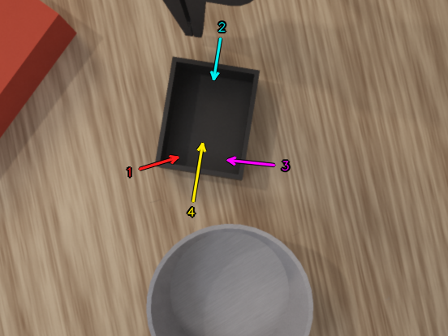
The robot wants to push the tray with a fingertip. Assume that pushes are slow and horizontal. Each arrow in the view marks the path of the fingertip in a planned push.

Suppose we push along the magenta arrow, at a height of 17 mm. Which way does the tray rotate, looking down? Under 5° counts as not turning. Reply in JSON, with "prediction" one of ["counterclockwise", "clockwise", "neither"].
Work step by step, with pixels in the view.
The push goes from (274, 165) to (228, 160).
In the view, it goes mostly left.
The center of mass is at (208, 121).
The push's line passes below the center of mass.
Pushing left, below the center of mass, turns it clockwise.
Answer: {"prediction": "clockwise"}
